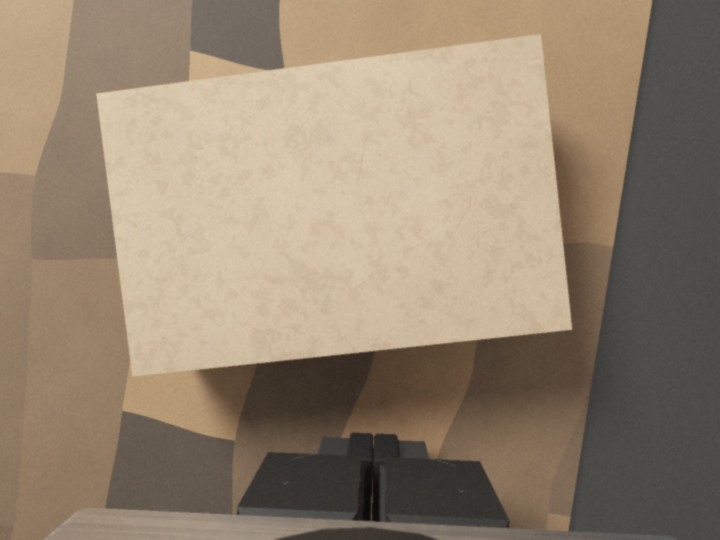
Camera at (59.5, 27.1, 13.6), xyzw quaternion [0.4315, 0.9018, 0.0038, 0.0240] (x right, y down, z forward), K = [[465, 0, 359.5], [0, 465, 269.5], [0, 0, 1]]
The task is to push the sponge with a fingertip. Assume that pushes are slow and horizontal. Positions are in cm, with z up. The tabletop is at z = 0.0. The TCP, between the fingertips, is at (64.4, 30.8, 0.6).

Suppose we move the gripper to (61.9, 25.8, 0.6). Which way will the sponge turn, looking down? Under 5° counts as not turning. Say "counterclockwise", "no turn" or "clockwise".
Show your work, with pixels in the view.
The push goes from (372, 471) to (291, 293).
In the view, it goes mostly up.
The center of mass is at (336, 215). Projected to the push's height, it's at (339, 218).
The push's line passes left of the center of mass.
Pushing up, left of the center of mass, turns it clockwise.
Answer: clockwise
